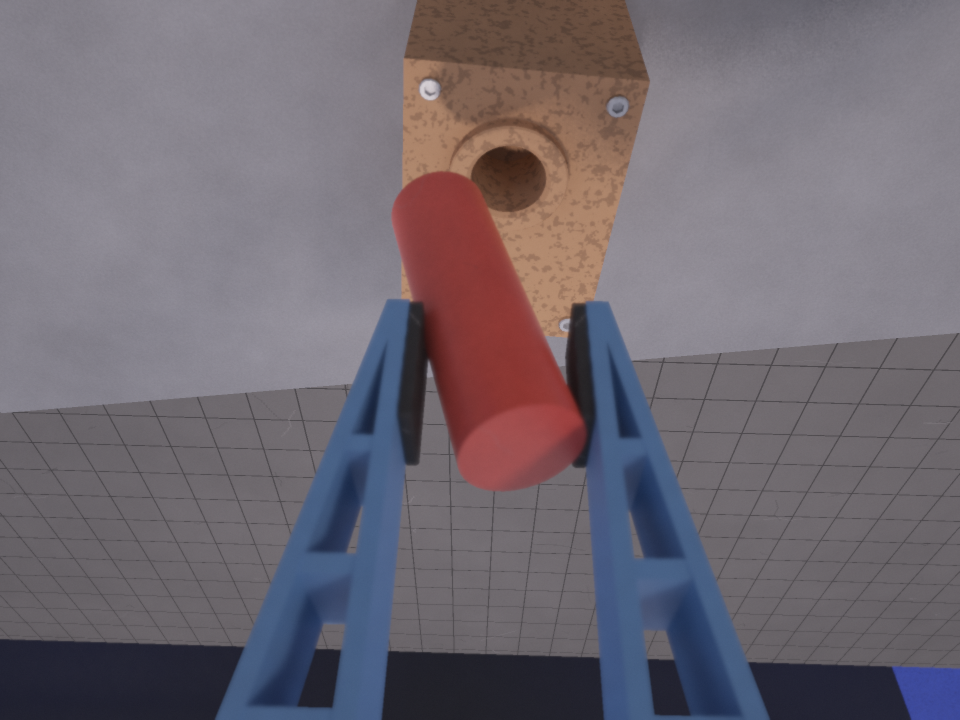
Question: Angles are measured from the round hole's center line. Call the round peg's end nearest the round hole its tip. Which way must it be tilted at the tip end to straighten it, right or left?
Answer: right
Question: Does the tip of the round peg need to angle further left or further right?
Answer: Further right
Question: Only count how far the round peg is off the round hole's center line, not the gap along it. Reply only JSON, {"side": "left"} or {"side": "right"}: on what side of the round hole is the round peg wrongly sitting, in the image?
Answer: {"side": "left"}
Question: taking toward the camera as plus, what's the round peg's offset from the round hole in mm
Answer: +13.8 mm
